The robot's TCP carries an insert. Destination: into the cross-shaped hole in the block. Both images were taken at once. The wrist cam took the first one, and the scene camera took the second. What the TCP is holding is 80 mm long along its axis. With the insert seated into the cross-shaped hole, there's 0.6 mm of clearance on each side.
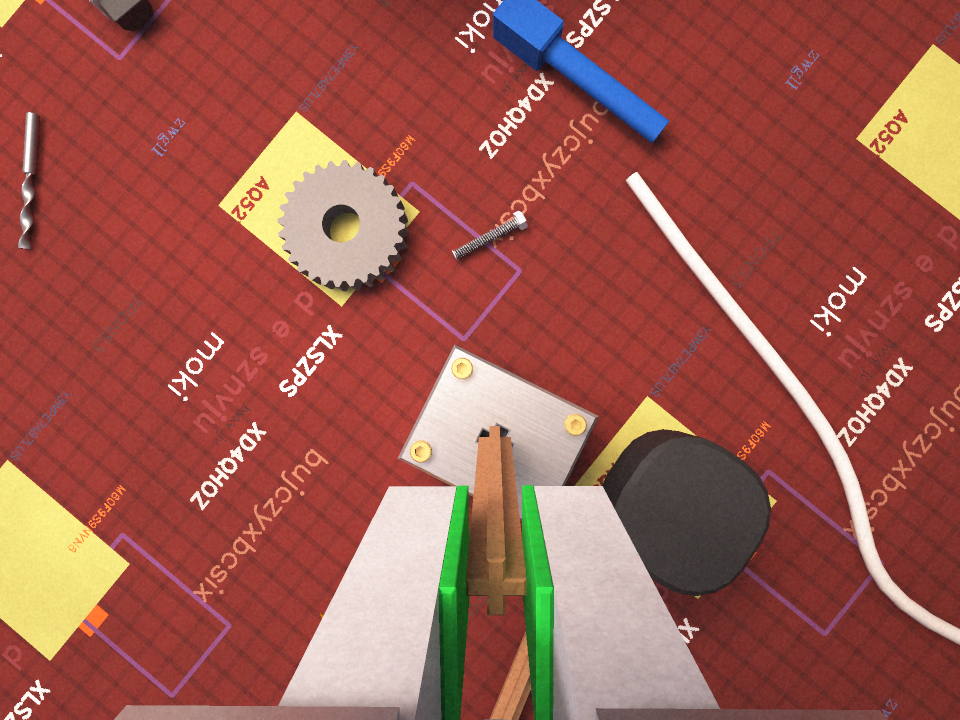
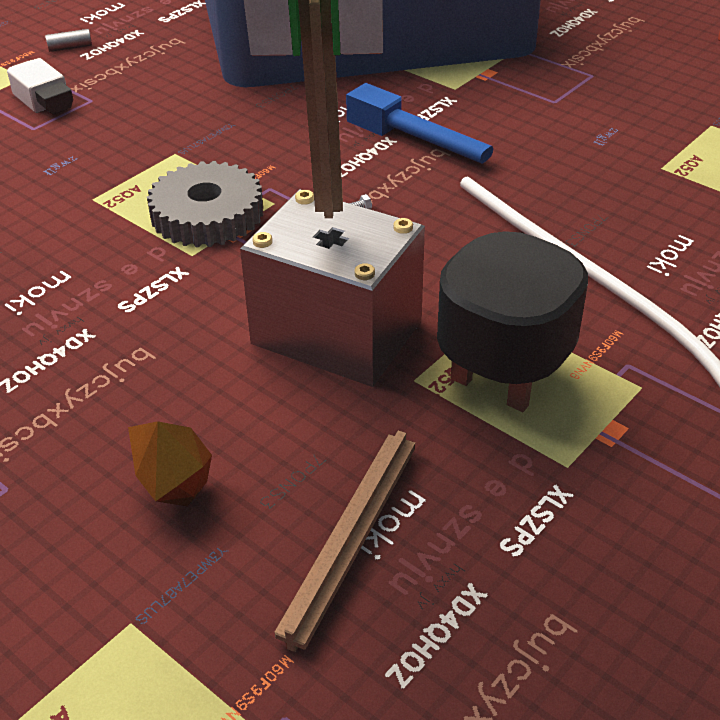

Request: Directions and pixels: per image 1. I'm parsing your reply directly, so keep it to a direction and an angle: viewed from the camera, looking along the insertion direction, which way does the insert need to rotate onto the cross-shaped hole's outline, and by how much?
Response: clockwise 27°
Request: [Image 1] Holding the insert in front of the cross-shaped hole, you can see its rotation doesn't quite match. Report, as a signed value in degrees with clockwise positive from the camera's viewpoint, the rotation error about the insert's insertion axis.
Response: -27 degrees
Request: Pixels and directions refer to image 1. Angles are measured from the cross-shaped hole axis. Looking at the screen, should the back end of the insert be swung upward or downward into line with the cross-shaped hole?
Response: upward
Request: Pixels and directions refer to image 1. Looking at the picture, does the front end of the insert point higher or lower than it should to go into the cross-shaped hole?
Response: higher
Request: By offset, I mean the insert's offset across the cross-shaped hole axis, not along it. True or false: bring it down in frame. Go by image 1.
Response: True
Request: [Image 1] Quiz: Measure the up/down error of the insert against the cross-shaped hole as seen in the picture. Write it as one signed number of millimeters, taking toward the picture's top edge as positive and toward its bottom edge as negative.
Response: +1.7 mm
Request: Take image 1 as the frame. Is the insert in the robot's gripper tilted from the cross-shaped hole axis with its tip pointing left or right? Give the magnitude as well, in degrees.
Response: 0 degrees
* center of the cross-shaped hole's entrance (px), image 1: (495,443)
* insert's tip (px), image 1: (494,441)
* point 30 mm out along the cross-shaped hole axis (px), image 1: (496,456)
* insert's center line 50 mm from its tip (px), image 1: (495,510)
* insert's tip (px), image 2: (329,209)
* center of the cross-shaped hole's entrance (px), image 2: (330,237)
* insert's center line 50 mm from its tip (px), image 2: (320,84)
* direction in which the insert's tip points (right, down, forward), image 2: [0.02, 0.61, 0.79]
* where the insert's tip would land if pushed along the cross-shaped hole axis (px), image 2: (330,234)
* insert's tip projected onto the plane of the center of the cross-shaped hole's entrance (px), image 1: (494,437)
